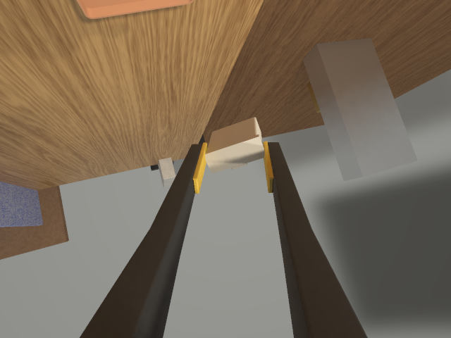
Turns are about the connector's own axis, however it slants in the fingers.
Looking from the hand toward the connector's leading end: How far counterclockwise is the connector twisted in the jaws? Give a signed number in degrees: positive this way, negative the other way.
19
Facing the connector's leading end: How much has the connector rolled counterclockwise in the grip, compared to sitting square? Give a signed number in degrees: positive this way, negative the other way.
-19
